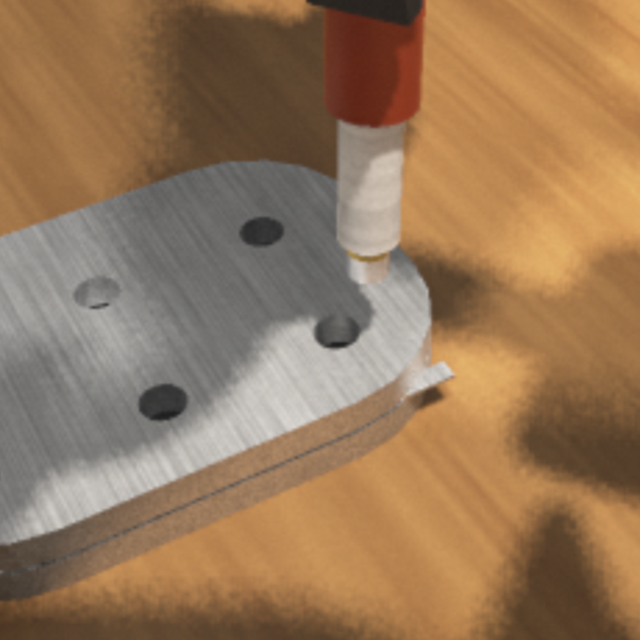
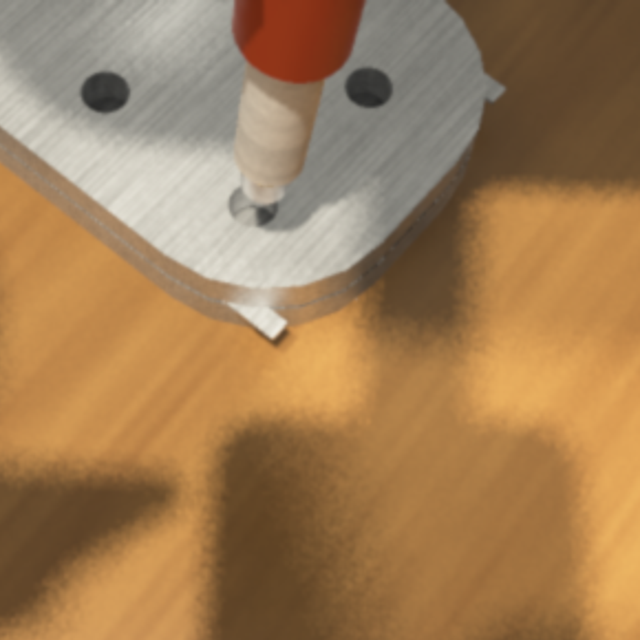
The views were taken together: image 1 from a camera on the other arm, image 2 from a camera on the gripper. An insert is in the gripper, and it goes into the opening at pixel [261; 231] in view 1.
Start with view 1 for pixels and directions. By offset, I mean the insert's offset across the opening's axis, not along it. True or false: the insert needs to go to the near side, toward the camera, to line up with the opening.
False
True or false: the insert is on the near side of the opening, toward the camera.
True
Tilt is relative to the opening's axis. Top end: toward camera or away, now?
away
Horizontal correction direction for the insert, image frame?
left
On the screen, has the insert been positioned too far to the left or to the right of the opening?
It has been positioned too far to the right.
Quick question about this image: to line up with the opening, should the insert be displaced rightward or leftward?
It should be displaced leftward.
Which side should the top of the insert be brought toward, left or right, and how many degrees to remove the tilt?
Left, 3°
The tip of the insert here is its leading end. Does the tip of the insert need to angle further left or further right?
Further right
